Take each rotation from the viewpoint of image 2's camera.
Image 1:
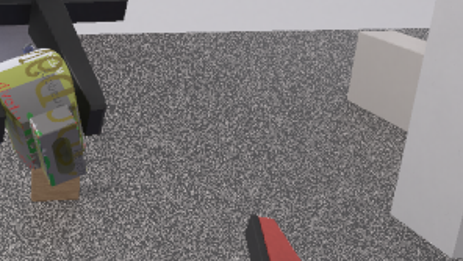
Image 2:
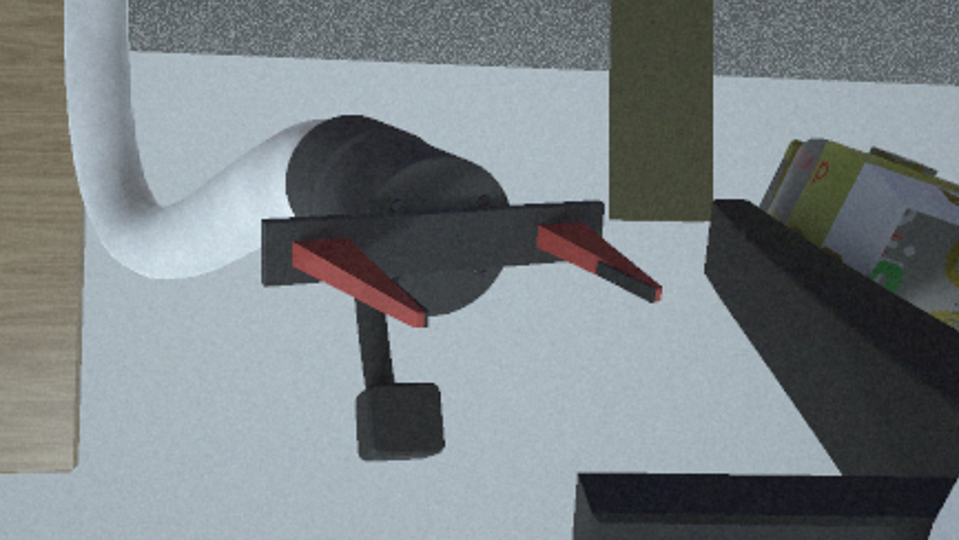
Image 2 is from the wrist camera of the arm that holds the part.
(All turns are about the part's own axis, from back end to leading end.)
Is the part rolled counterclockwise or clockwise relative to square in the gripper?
Clockwise
